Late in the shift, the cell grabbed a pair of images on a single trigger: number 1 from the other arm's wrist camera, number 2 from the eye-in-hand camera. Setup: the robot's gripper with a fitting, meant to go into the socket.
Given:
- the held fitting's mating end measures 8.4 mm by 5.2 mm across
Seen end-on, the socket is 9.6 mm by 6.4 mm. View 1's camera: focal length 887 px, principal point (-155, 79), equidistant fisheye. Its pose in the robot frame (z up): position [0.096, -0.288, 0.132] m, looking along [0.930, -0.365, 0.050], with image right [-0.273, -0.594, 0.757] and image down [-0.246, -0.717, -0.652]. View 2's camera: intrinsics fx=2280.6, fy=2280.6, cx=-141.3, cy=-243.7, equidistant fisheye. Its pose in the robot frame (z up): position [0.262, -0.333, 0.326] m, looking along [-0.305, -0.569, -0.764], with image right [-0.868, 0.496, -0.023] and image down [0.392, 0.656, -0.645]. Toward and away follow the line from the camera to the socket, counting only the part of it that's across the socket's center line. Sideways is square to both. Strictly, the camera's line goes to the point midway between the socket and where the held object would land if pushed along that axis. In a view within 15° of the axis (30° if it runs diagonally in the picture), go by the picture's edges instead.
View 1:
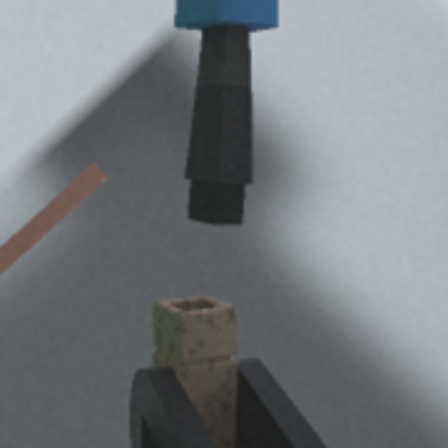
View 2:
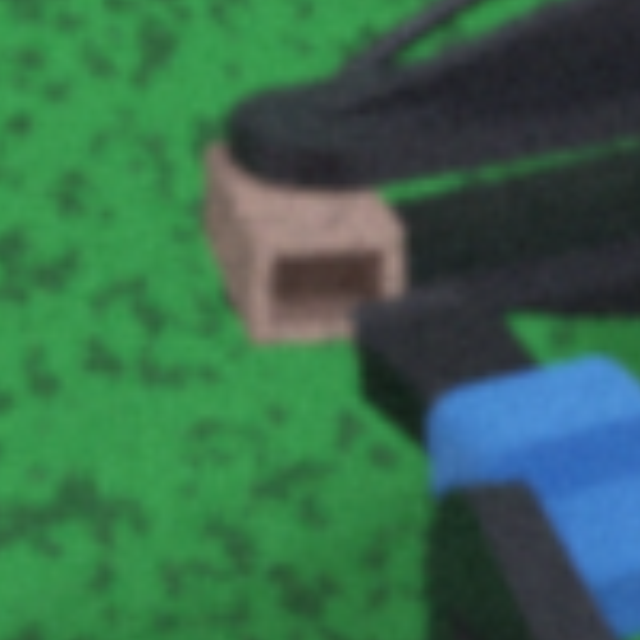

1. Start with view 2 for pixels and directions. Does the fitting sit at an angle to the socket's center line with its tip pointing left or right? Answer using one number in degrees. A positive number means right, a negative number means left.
-6
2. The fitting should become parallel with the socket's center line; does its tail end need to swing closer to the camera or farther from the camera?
farther
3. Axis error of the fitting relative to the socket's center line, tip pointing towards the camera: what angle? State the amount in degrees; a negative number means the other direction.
-4
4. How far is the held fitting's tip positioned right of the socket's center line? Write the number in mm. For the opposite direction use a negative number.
4
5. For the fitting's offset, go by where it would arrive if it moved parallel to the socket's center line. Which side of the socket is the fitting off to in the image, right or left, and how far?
Right, 4 mm
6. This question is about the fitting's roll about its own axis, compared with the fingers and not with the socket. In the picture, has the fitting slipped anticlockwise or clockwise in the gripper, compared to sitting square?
anticlockwise
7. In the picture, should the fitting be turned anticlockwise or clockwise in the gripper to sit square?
clockwise
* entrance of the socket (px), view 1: (194, 303)
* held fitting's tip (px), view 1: (214, 222)
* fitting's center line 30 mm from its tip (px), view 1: (225, 21)
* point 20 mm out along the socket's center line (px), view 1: (190, 173)
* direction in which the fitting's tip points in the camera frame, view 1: [-0.07, 1.00, -0.04]
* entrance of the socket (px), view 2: (328, 289)
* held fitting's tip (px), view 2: (401, 324)
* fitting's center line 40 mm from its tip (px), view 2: (591, 522)
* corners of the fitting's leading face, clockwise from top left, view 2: (349, 305), (446, 284), (451, 342), (355, 363)
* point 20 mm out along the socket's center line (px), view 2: (385, 397)
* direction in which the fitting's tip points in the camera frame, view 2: [-0.08, -0.08, 0.99]
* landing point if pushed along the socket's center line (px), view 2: (364, 261)
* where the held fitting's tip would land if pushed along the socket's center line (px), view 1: (215, 305)
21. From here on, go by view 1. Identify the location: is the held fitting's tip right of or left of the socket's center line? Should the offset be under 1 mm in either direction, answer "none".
right
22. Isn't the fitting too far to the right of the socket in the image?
Yes
